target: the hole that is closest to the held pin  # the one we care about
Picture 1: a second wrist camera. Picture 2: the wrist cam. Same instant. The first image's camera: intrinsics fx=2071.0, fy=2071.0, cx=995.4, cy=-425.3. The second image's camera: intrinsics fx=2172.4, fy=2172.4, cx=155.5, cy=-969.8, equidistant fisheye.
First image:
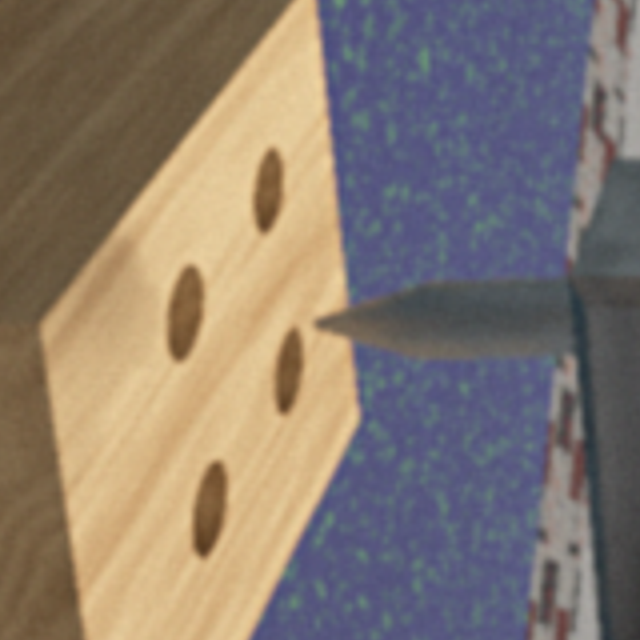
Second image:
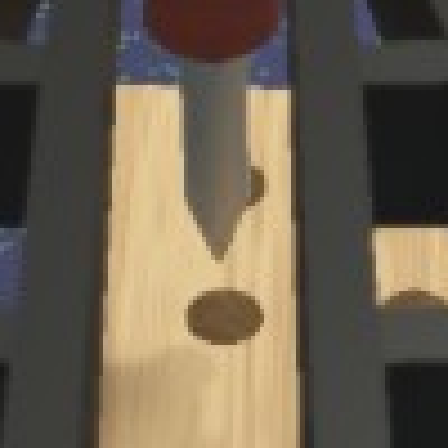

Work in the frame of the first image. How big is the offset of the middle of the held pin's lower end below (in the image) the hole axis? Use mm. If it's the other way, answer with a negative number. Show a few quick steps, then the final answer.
Tip at [314, 323], hole at [185, 313]
Gap along the axis ≈ 10.3 mm
Pushed straight in, it lands at [174, 323]
Its miss has a component of 10.3 px down in the image
Scale that way ≈ 14.68 px/mm
Offset = 10.3 / 14.68 = 0.7 mm
Answer: 0.7

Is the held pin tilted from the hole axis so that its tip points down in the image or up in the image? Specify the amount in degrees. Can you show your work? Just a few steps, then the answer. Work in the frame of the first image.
Tip at [314, 323]
10 mm back along its center line: [452, 319]
If it were straight, that would be at [451, 324]
The difference has a component of 4.6 px up in the image
At about 14.76 px/mm, that's 4.6 / 14.76 = 0.3 mm
Its back end leans asin(0.3 / 10) = 2° that way, so its tip points down in the image
Answer: Down, 2 degrees

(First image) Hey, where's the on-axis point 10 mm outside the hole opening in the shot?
[320, 313]

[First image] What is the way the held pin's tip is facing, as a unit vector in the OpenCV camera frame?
[-1.00, 0.03, 0.01]

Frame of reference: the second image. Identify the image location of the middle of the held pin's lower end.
[219, 259]

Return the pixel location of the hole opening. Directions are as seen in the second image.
[224, 316]

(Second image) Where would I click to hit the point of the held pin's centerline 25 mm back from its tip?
[213, 49]

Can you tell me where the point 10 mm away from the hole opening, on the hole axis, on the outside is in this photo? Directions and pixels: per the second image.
[224, 245]

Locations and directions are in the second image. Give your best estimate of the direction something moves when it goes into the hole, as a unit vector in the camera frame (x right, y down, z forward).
[0.01, 0.96, 0.28]

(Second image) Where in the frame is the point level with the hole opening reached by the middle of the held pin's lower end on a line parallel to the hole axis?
[218, 332]
